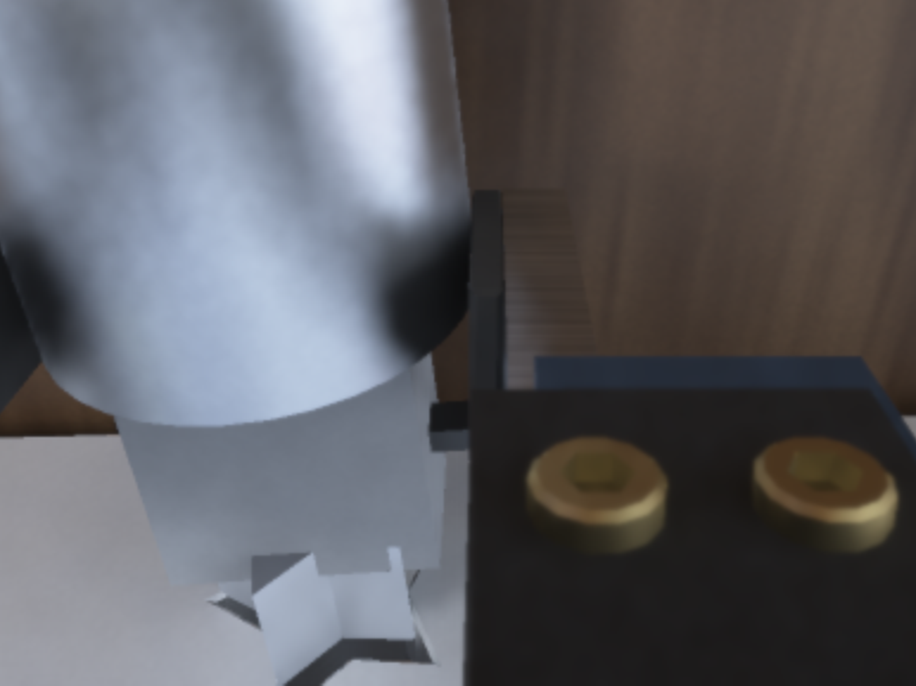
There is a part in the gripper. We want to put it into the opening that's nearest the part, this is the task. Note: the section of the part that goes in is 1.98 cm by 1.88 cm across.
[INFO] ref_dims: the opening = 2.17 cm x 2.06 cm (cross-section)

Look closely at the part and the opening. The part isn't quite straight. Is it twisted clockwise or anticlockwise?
clockwise
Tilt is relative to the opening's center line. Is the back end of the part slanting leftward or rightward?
It slants leftward.
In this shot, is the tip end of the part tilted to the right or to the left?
It's tilted to the right.
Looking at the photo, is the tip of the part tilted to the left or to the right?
To the right.
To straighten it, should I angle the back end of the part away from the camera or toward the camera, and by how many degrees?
Toward the camera, 5 degrees
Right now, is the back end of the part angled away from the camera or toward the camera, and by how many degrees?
Away from the camera, 5 degrees
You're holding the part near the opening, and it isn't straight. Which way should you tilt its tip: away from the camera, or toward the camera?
away
